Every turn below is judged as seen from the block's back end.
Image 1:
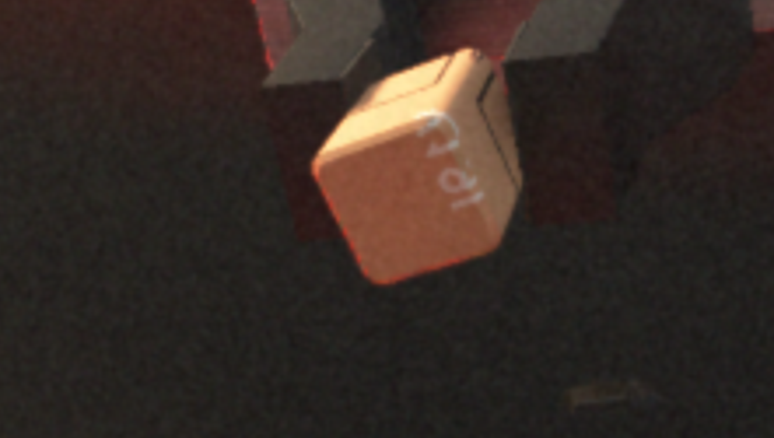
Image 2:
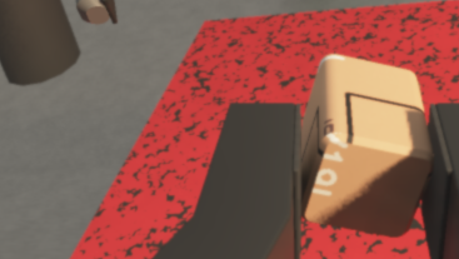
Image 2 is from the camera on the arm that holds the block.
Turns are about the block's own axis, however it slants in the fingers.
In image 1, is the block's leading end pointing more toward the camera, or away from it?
toward
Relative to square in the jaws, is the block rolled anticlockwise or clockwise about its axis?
clockwise
